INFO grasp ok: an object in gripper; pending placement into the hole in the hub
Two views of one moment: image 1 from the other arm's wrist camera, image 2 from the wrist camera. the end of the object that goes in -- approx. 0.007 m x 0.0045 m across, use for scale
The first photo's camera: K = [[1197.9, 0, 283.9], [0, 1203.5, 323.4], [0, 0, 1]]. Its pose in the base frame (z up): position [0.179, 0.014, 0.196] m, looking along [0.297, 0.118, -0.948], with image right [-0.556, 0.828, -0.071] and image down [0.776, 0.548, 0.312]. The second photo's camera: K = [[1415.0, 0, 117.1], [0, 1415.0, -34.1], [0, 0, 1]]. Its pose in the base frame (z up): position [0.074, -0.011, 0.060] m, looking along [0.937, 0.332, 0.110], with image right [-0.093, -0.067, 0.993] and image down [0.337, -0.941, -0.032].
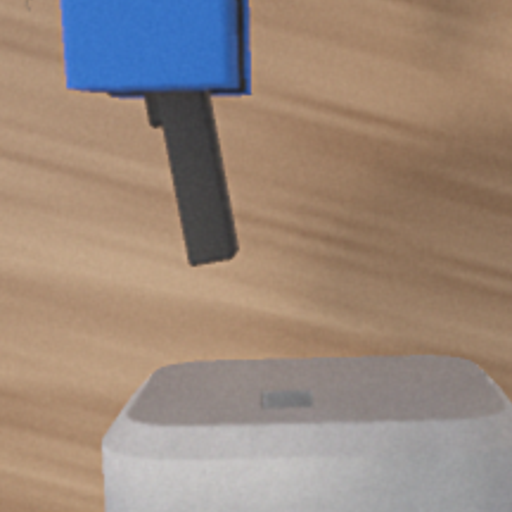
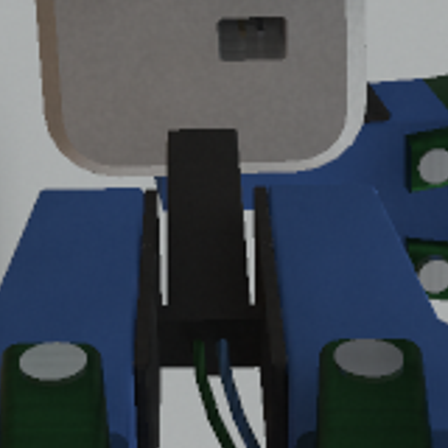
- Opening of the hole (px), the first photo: (286, 399)
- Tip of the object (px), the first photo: (215, 259)
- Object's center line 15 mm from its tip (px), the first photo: (186, 105)
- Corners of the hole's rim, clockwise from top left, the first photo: (261, 391), (312, 390), (312, 407), (258, 408)
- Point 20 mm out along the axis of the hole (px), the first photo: (280, 185)
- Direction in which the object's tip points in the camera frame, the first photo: [0.18, 0.97, 0.15]
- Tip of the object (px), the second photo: (202, 146)
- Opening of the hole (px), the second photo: (252, 39)
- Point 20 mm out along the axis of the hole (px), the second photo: (261, 110)
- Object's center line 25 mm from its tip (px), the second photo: (208, 305)
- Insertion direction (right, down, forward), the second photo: [0.05, -0.29, 0.96]
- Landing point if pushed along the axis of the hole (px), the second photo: (201, 98)
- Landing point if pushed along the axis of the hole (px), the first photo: (220, 388)
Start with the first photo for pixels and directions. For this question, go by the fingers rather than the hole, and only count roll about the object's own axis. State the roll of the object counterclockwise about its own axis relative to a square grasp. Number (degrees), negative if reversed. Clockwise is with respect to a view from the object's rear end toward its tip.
0.0
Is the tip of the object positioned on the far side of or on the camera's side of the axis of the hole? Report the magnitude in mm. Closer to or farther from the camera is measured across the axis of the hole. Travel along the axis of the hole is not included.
Far side, 6 mm
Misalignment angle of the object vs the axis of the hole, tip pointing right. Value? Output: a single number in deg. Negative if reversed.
8.6
